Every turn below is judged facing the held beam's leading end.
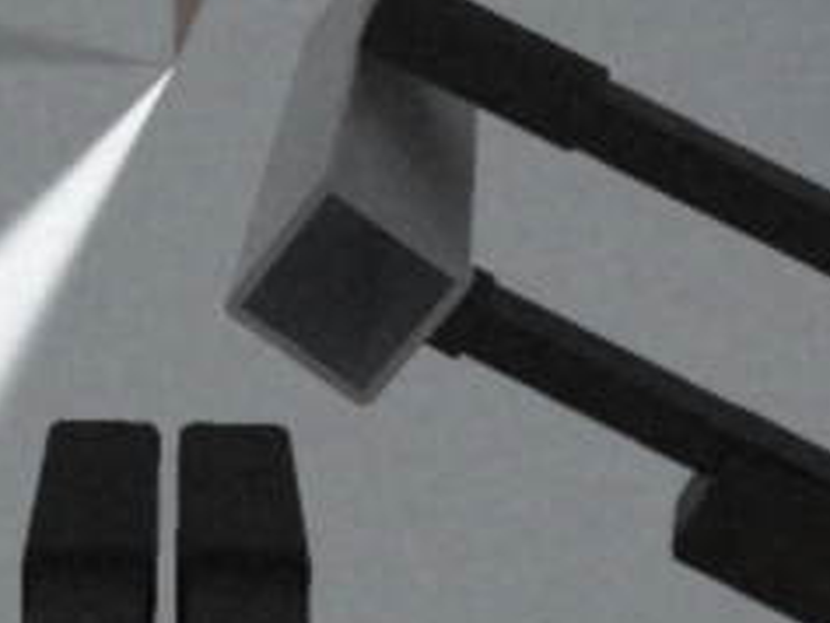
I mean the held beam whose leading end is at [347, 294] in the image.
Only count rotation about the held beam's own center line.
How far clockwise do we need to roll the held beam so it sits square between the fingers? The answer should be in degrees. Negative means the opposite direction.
-12
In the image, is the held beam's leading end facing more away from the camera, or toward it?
Toward
